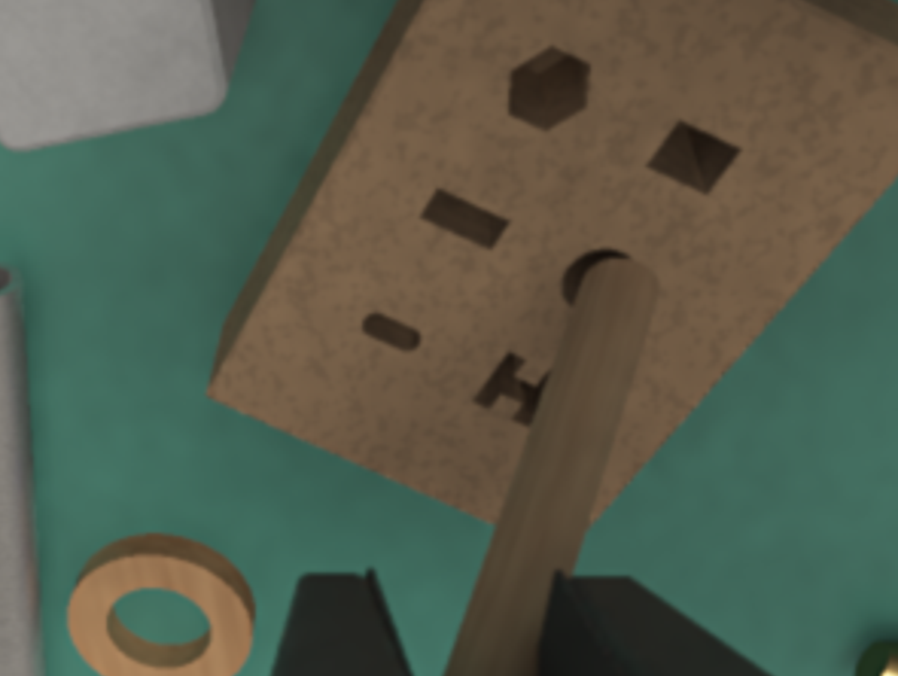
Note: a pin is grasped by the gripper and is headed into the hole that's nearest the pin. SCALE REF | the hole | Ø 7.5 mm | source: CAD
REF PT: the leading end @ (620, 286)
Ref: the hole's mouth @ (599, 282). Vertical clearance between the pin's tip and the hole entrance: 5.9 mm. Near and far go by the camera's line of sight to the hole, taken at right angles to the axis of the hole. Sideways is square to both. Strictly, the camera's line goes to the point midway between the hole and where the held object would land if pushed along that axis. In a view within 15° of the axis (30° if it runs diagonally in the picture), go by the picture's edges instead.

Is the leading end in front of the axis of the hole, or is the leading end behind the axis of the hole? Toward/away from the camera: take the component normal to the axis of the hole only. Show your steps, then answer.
Leading end at (620, 286), hole at (599, 282)
Gap along the axis ≈ 5.9 mm
Pushed straight in, it lands at (615, 259)
Its miss has a component of 18.5 px toward the viewer
Scale that way ≈ 8.75 px/mm
Offset = 18.5 / 8.75 = 2.1 mm
=> In front
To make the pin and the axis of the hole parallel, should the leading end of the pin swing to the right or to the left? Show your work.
Leading end at (620, 286)
30 mm back along its center line: (551, 497)
If it were straight, that would be at (650, 456)
The difference has a component of 105.6 px to the left
At about 12.68 px/mm, that's 105.6 / 12.68 = 8.3 mm
Its back end leans asin(8.3 / 30) = 16° that way, so its leading end points to the right
=> Left
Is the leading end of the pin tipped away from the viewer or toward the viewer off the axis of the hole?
Toward
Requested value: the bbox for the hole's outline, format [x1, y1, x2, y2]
[561, 248, 639, 314]
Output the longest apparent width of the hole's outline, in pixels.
80 px
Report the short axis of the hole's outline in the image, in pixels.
64 px
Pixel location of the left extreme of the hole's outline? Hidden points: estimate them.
(561, 291)
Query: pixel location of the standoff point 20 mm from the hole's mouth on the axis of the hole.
(615, 383)
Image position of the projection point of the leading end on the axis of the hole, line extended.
(604, 310)
